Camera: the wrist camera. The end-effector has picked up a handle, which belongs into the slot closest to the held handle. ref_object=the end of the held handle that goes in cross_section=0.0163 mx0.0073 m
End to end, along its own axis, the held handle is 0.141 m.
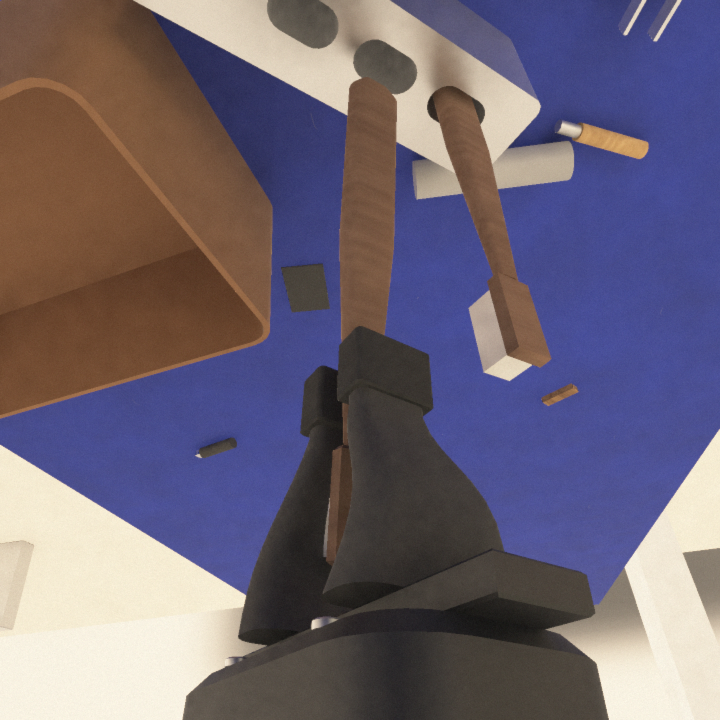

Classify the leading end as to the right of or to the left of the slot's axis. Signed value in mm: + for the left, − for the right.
4.7
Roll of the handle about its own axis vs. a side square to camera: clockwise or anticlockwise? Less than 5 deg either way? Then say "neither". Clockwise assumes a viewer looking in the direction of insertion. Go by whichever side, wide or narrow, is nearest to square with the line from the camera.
clockwise
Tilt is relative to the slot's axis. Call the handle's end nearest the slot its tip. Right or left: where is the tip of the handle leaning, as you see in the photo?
right
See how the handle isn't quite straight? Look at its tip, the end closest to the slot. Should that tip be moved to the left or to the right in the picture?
Left
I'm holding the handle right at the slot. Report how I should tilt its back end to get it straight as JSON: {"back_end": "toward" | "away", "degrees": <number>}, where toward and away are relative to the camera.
{"back_end": "toward", "degrees": 11}
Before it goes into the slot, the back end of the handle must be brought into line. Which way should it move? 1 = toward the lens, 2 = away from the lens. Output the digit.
1
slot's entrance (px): (385, 68)
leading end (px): (373, 87)
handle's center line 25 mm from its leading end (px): (371, 149)
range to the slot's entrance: 20.6 cm
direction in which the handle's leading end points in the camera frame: [0.04, -0.92, 0.39]
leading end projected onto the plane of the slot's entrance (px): (371, 69)
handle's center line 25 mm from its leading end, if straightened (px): (381, 134)
